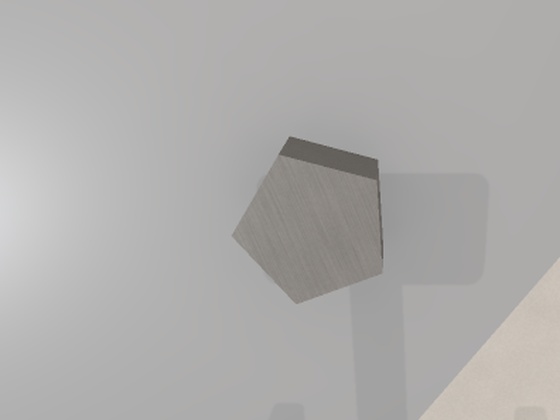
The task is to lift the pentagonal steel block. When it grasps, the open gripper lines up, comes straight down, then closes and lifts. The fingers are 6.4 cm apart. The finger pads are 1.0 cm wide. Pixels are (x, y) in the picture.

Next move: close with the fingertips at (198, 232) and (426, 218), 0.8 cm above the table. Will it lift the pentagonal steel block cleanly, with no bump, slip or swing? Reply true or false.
true
